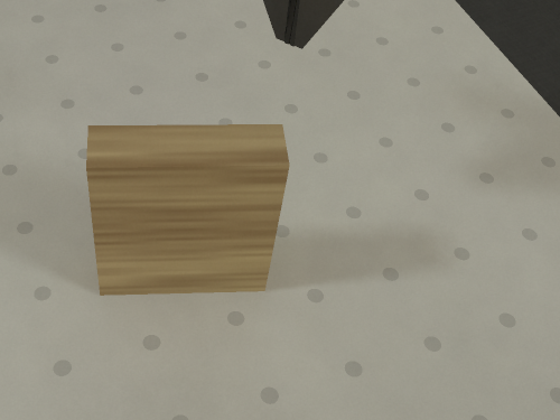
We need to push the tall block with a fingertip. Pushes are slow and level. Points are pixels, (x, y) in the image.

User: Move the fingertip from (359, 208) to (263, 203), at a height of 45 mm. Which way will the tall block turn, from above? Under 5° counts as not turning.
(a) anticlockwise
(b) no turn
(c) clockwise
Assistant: b
